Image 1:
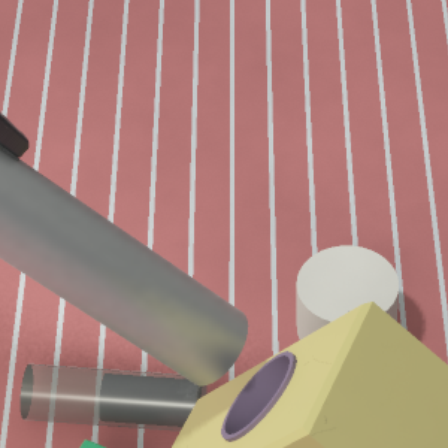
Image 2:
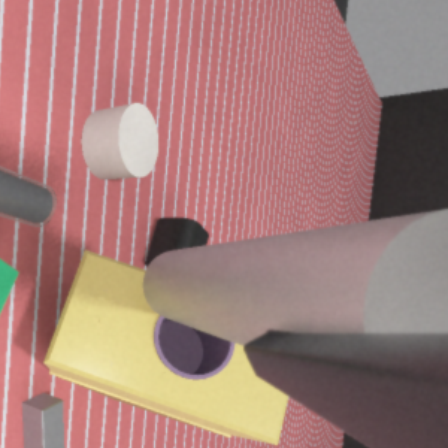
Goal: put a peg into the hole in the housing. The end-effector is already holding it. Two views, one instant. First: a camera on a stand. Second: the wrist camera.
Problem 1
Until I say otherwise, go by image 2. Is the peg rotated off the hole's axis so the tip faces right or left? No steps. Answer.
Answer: left
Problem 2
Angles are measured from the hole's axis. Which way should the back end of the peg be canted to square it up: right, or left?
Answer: It should be canted left.
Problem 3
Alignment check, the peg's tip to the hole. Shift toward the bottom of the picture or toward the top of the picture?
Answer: down
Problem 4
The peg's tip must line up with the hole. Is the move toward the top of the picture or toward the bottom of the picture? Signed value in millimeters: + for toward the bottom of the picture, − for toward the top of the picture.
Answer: 18.7
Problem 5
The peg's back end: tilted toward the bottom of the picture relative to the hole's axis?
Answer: yes
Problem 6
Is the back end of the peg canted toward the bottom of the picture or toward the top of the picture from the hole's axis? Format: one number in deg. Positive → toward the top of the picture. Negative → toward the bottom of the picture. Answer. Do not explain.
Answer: -16
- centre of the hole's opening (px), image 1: (257, 394)
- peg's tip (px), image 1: (218, 347)
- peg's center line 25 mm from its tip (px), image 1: (159, 308)
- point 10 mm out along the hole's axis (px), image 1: (232, 374)
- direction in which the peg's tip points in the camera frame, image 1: [0.68, 0.55, 0.48]
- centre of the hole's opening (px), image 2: (194, 338)
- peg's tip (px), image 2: (176, 285)
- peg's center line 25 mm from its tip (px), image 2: (200, 287)
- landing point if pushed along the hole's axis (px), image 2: (169, 293)
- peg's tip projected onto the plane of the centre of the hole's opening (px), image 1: (249, 373)
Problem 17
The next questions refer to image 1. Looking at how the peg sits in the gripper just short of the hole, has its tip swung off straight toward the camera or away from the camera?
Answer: Its tip has swung 17° away from the camera.
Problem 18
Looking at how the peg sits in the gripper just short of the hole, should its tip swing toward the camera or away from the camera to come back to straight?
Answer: Its tip should swing 17° toward the camera.
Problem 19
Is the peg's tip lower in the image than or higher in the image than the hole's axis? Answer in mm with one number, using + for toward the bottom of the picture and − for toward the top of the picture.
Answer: -3.6
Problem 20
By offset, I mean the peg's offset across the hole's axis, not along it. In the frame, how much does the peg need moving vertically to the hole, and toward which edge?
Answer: 3.6 mm, toward the bottom edge
